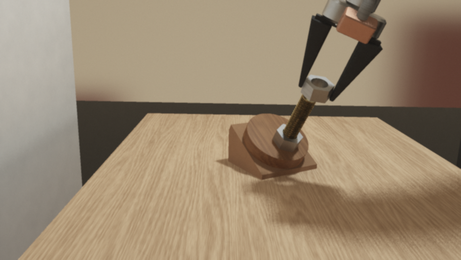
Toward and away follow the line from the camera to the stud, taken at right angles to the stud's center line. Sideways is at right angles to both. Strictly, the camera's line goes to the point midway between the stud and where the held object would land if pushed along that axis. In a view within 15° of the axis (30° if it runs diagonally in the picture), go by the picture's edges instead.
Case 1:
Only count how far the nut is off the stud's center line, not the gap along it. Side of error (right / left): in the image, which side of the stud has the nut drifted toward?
Right
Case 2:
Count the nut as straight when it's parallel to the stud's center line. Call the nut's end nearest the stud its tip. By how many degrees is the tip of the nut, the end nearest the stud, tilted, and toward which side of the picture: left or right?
9° to the right
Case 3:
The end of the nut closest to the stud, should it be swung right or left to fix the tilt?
It should be swung left.
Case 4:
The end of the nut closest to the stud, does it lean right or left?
It leans right.
